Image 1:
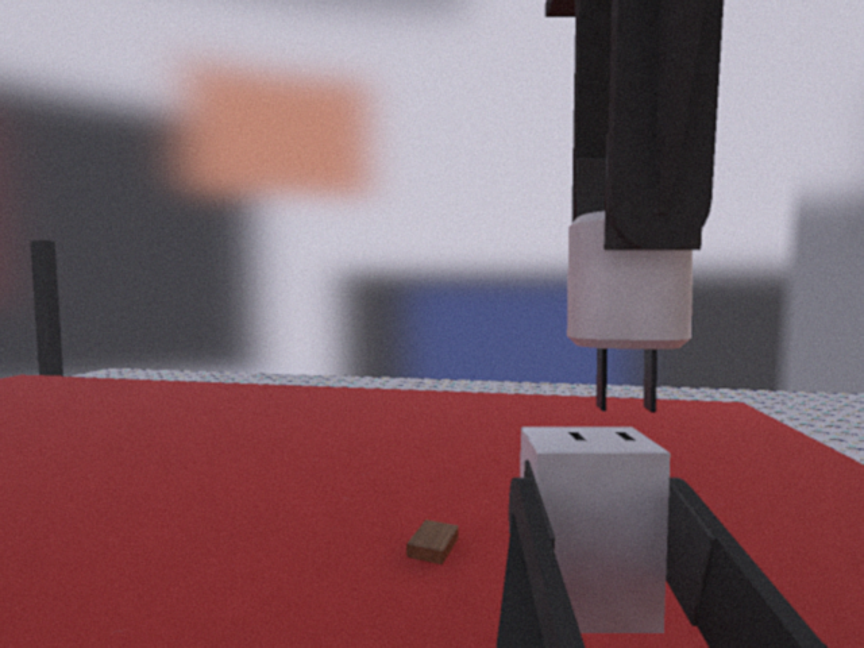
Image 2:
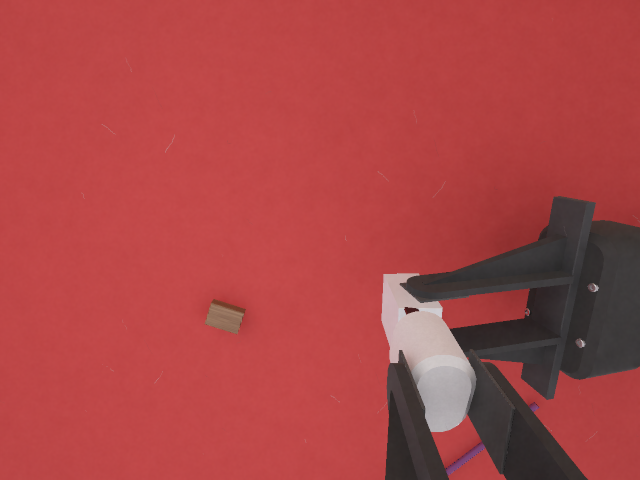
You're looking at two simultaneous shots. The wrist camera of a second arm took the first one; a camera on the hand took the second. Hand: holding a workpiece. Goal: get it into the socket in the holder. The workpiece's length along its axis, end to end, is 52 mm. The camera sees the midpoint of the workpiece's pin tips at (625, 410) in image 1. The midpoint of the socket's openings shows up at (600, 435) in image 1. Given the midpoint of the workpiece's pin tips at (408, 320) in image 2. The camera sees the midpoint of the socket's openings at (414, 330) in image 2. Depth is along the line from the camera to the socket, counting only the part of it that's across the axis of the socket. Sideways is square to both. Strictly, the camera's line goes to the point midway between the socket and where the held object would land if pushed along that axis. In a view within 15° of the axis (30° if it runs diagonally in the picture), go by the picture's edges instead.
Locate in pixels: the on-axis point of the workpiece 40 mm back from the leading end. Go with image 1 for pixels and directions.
(627, 263)
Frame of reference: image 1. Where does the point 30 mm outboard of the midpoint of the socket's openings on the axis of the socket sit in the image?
(603, 322)
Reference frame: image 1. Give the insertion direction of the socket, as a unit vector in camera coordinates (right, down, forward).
[0.00, 1.00, 0.07]
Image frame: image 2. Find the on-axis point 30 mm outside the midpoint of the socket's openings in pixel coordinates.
(432, 368)
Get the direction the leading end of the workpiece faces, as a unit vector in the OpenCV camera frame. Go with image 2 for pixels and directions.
[0.03, -0.28, 0.96]
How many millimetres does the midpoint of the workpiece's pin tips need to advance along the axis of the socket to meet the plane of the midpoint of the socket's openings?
5.7 mm
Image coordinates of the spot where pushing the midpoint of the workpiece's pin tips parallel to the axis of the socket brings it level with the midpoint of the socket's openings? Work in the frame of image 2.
(405, 314)
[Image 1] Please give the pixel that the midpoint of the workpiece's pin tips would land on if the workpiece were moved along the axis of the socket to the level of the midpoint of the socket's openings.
(624, 430)
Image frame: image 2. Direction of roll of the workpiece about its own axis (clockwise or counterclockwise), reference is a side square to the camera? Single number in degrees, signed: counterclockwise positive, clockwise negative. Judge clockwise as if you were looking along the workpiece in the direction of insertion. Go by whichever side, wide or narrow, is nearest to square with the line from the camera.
-30.4
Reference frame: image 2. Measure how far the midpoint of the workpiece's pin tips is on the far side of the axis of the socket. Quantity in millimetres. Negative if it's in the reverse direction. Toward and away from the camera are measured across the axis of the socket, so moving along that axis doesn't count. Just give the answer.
-9.7
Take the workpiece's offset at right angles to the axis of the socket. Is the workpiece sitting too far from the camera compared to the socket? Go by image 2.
No
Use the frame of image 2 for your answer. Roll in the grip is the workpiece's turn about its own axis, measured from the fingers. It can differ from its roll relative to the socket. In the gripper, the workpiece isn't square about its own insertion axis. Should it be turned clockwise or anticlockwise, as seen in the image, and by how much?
anticlockwise, 7.0°
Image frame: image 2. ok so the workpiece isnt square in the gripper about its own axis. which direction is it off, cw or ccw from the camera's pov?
cw
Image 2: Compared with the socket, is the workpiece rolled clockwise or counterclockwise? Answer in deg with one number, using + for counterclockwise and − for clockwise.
-7.0
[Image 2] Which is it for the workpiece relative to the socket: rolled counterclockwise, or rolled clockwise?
Clockwise
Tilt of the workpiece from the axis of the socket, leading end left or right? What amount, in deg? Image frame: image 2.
Right, 1.3°
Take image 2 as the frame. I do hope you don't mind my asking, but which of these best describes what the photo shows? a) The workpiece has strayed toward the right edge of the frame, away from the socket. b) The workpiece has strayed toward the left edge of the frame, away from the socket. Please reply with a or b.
b
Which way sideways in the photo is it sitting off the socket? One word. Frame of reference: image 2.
left
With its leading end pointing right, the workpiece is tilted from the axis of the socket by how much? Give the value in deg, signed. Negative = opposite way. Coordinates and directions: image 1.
0.6
